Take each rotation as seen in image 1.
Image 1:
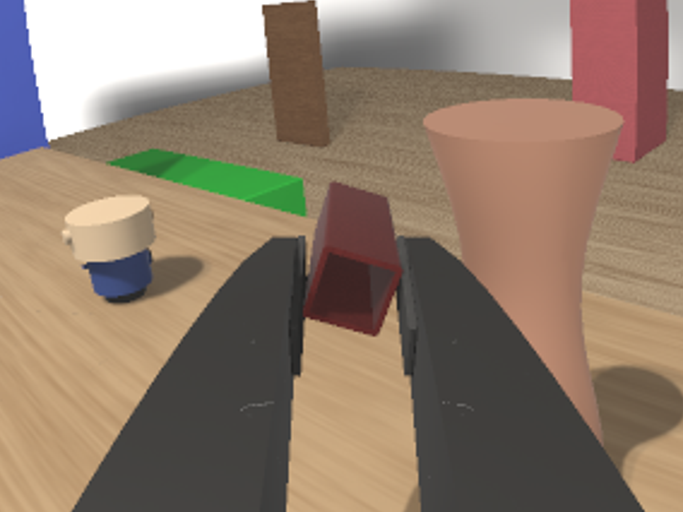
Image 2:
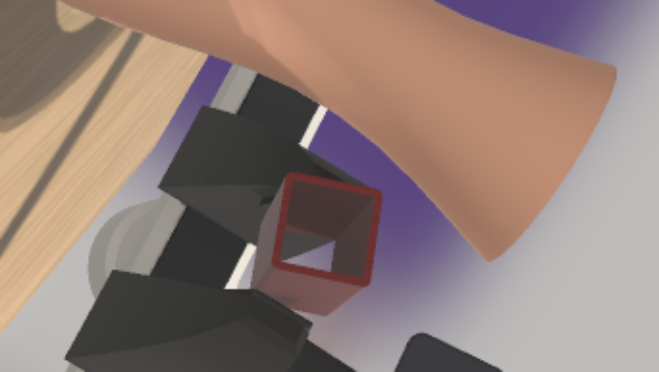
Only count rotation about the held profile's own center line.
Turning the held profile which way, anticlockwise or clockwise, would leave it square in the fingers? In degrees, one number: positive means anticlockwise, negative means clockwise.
+17
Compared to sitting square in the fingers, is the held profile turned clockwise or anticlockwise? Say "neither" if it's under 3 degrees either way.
Clockwise
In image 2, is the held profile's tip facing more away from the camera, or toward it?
Toward
